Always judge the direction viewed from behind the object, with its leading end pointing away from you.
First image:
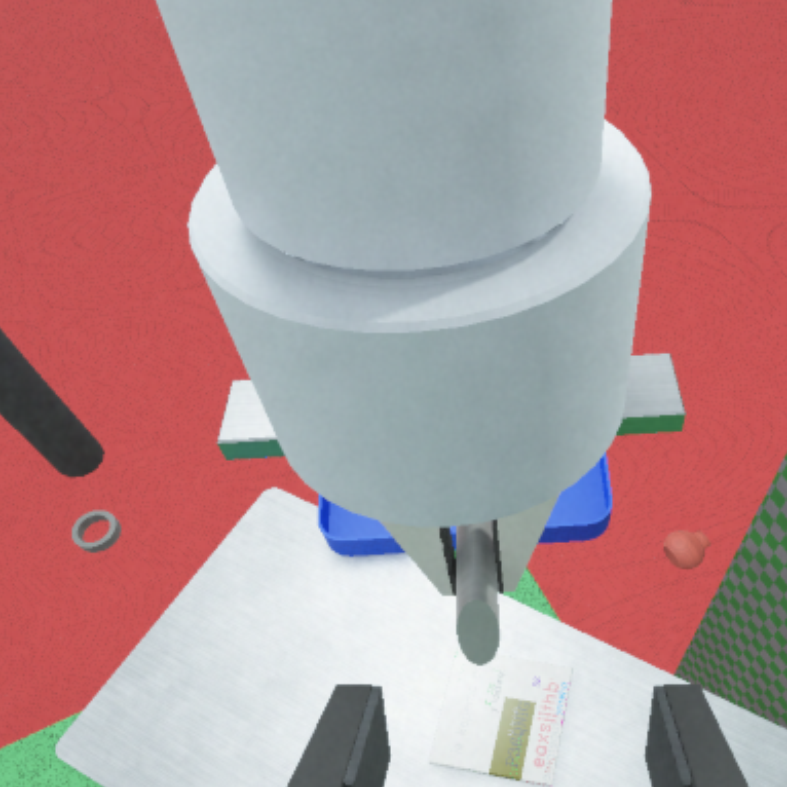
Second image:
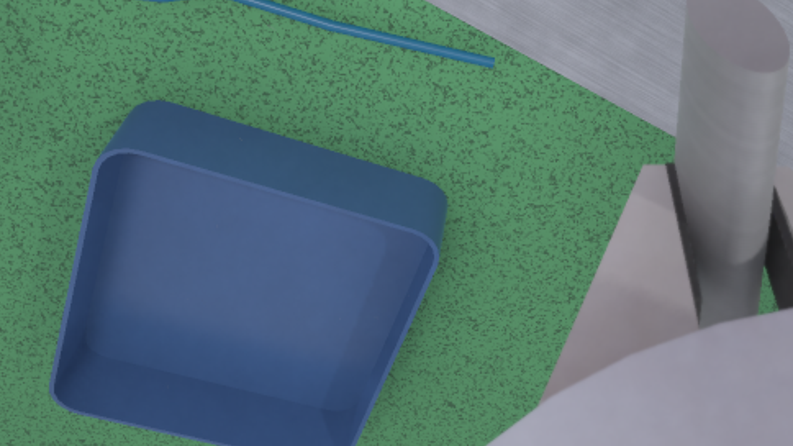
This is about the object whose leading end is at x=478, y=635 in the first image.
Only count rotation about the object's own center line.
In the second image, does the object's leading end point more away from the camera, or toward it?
Away
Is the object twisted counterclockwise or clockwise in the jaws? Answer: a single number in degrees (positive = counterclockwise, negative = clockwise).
2
